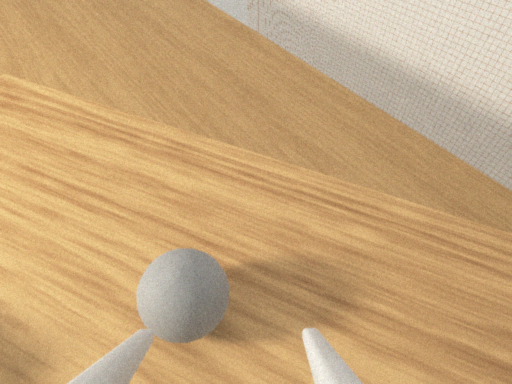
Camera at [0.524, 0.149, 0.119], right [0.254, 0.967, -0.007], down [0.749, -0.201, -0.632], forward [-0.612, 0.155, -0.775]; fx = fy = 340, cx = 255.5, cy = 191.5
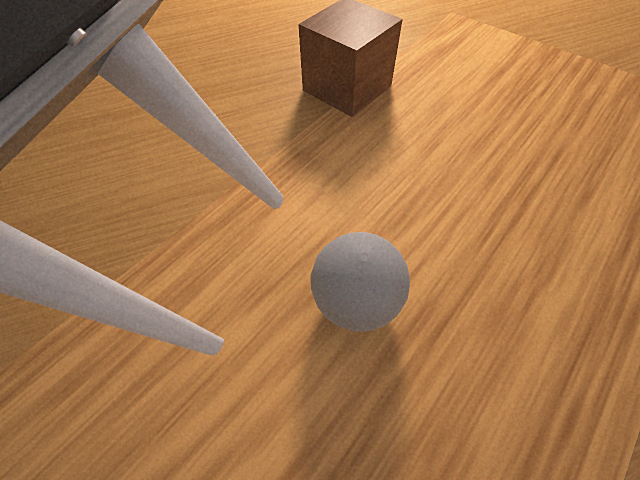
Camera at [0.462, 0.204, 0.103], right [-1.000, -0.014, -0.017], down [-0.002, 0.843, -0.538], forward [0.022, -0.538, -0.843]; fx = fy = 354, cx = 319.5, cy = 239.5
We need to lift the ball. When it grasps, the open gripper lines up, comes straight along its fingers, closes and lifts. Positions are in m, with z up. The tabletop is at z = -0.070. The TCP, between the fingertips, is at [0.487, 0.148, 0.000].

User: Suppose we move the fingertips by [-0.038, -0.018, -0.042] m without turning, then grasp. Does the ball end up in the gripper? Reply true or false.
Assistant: true
